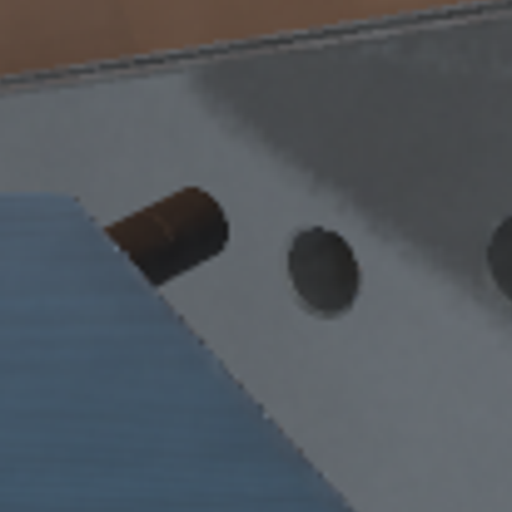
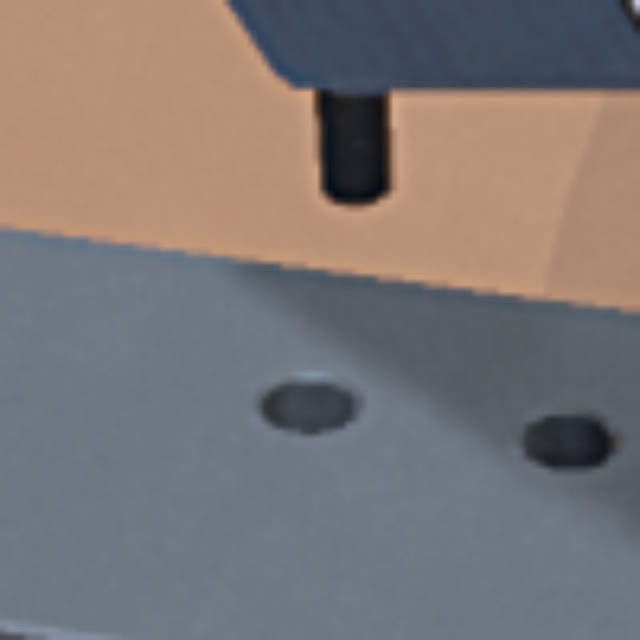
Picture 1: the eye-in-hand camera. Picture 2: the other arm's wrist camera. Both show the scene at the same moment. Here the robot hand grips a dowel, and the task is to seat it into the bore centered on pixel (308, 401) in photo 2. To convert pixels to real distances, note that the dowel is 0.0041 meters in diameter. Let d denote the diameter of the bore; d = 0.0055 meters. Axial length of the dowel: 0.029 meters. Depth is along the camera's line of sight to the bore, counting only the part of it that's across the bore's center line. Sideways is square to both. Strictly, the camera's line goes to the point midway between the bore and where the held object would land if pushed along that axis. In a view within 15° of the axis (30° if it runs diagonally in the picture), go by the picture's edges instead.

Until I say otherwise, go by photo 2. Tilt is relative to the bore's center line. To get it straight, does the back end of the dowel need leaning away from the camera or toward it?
Away from the camera

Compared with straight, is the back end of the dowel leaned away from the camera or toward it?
Toward the camera

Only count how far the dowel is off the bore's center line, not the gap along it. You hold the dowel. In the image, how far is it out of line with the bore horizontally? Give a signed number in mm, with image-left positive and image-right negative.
-2.2 mm

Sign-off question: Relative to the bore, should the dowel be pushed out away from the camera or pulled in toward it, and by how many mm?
In toward the camera, 5.5 mm

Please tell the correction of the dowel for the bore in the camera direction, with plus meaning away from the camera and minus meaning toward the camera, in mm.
-5.5 mm

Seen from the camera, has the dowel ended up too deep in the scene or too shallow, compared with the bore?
Too deep
